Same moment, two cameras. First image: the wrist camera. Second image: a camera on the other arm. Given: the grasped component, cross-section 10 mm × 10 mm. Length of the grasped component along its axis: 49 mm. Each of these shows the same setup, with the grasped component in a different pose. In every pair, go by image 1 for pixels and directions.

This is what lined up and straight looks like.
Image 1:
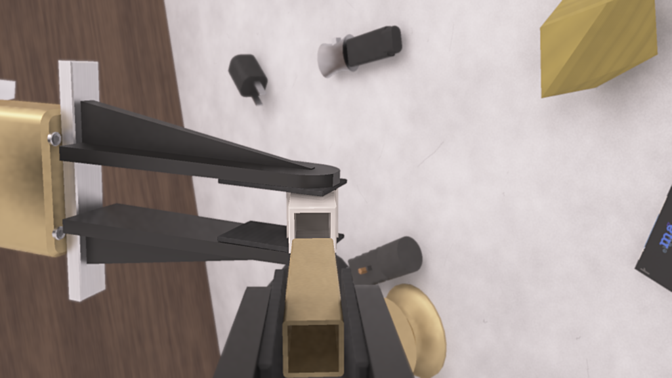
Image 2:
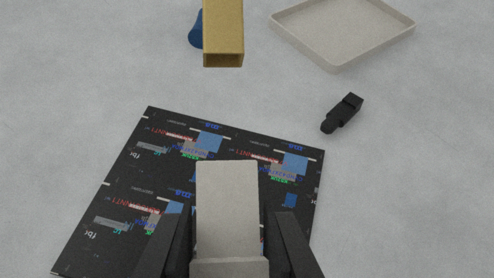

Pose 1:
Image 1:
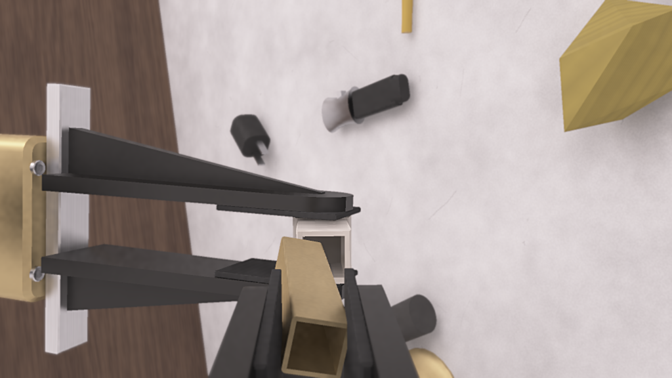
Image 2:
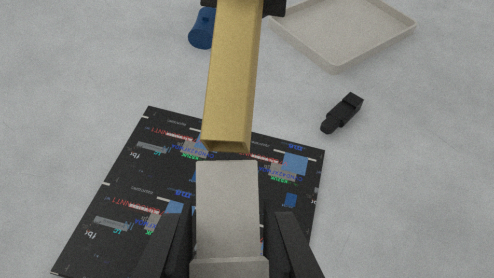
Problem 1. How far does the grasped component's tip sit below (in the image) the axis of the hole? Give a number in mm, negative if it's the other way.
-0.2
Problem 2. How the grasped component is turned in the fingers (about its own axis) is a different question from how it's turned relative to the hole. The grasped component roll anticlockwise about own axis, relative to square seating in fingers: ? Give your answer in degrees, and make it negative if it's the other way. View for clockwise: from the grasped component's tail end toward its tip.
-12
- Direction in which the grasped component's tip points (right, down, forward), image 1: [-0.13, -0.18, 0.97]

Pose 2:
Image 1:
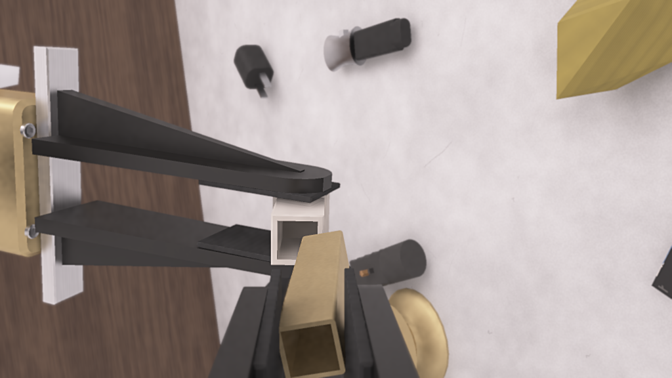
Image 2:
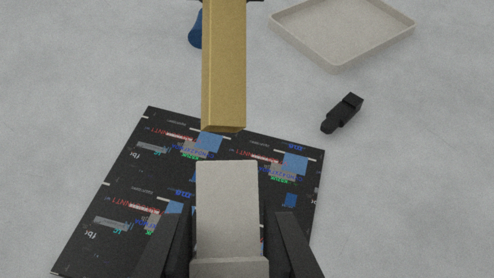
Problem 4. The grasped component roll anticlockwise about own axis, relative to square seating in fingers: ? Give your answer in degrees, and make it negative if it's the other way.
11
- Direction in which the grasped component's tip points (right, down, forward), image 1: [0.03, -0.22, 0.97]

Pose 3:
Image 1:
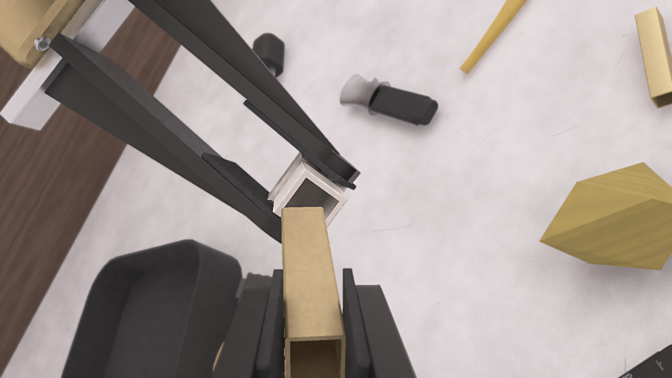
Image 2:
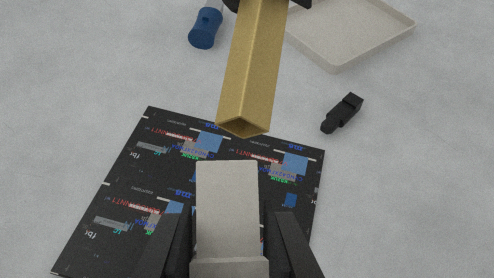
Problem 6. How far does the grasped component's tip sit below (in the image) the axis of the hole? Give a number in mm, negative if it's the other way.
3.4
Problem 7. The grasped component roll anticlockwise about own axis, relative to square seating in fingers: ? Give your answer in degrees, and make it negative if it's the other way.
-1
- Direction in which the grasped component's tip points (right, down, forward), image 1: [-0.10, -0.40, 0.91]
